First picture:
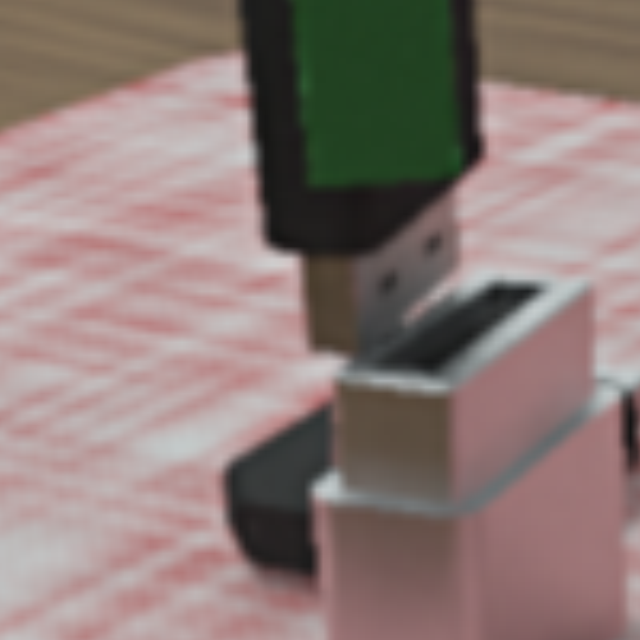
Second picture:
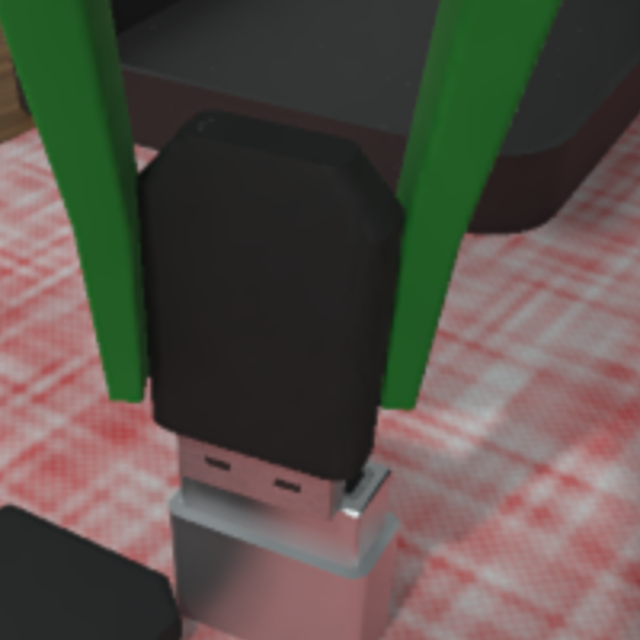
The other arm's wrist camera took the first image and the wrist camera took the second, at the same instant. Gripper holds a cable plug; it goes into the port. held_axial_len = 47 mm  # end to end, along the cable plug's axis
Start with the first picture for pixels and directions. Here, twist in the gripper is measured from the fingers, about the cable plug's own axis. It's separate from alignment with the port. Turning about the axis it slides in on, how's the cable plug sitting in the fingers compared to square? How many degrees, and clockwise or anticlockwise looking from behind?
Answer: 23 degrees clockwise
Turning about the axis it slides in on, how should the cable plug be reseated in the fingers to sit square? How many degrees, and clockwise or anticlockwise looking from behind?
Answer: 23 degrees anticlockwise
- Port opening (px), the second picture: (283, 459)
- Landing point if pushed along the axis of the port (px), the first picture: (387, 316)
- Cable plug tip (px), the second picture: (259, 487)
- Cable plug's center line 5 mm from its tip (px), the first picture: (382, 252)
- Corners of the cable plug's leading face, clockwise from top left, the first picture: (303, 355), (409, 263), (465, 267), (363, 360)
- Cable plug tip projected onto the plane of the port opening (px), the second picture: (259, 490)
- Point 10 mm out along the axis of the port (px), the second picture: (284, 399)
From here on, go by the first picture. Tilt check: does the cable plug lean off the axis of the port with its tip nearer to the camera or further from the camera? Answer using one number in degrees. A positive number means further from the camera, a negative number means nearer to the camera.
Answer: 1
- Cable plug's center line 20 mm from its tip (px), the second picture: (263, 362)
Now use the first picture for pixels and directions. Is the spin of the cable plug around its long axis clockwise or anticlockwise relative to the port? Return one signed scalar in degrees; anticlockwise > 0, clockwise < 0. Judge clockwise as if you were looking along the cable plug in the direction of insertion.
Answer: 4
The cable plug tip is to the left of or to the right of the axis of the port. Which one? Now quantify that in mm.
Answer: 6 mm left
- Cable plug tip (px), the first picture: (386, 310)
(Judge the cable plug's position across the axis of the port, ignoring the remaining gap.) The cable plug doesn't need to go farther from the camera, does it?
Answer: No, it doesn't.
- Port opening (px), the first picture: (466, 324)
